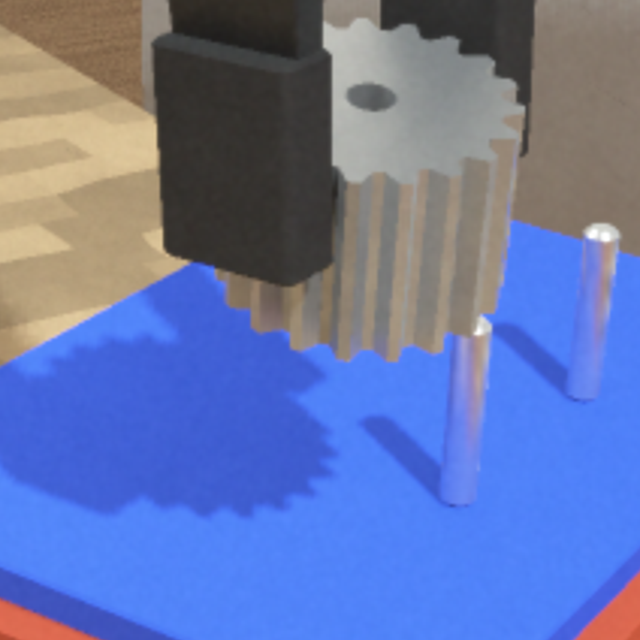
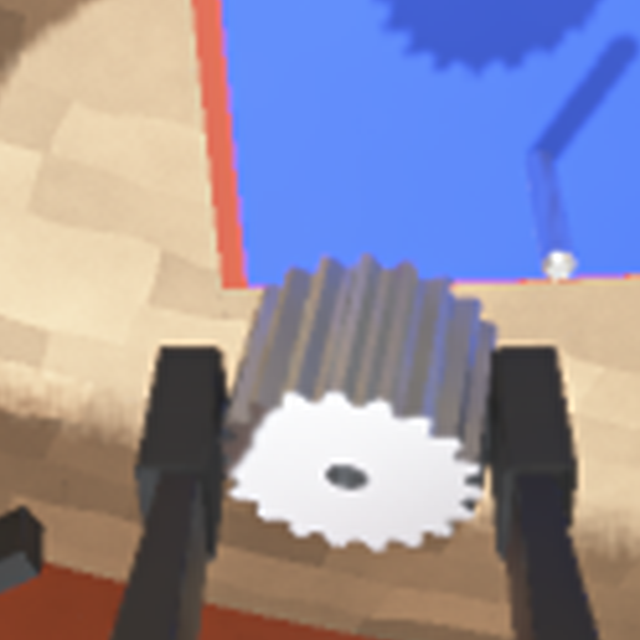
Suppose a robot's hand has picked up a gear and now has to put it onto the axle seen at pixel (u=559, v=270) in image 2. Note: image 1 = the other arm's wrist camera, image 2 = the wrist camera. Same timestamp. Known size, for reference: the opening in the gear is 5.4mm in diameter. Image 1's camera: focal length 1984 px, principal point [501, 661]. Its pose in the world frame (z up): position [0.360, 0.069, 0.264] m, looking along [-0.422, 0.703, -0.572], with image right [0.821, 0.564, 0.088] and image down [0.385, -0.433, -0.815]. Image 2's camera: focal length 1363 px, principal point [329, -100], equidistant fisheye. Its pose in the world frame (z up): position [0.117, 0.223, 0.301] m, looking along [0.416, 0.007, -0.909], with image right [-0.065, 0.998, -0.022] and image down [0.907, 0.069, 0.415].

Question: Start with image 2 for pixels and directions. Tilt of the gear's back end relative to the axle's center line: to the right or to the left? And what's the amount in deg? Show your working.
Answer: Leading end at [376, 339]
20 mm back along its center line: [349, 463]
If it were straight, that would be at [376, 453]
The difference has a component of 29.1 px to the left
At about 8.51 px/mm, that's 29.1 / 8.51 = 3.4 mm
Its back end leans asin(3.4 / 20) = 10° that way, so its leading end points to the right
Final answer: 10° left

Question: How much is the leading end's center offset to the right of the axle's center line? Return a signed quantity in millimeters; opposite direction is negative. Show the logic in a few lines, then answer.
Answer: Leading end at [376, 339], axle at [559, 270]
Gap along the axis ≈ 14.6 mm
Pushed straight on, it lands at [375, 267]
Its miss has a component of 183.2 px to the left
Scale that way ≈ 7.3 px/mm
Offset = 183.2 / 7.3 = 25.1 mm
Final answer: -25.1

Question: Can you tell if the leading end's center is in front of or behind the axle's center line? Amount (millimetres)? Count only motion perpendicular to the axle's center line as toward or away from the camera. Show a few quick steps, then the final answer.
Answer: Image 2: leading end at [376, 339], axle at [559, 270]
Image 1: leading end at [359, 273], axle at [473, 319]
Let g be the gap along the axis, d the offset away from image 2's camera, and s the offset to the right in image 2
s ≈ -25.1 mm
In image 2 it looks 4.7 mm out along the axis: 0.65 g + 0.75 d + 0.08 s = 4.7
In image 1 it looks 3.9 mm out along the axis: 0.9 g - 0.16 d + 0.4 s = 3.9
Solving: g = 14.8 mm, d = -3.9 mm
Final answer: 3.9 mm in front

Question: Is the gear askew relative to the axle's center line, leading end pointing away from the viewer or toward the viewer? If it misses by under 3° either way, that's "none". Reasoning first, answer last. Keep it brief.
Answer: Leading end at [376, 339]
20 mm back along its center line: [349, 463]
If it were straight, that would be at [376, 453]
The difference has a component of 10.6 px away from the viewer
At about 5.6 px/mm, that's 10.6 / 5.6 = 1.9 mm
Its back end leans asin(1.9 / 20) = 5° that way, so its leading end points toward the viewer
Final answer: Toward
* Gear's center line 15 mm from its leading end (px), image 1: [367, 156]
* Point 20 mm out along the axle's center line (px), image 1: [486, 165]
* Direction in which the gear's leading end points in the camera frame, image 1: [-0.10, 0.69, 0.72]
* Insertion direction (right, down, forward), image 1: [-0.09, 0.82, 0.57]
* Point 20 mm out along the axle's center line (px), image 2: [577, 370]
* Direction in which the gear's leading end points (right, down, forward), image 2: [0.18, -0.51, 0.84]
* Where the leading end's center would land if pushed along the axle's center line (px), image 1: [353, 390]
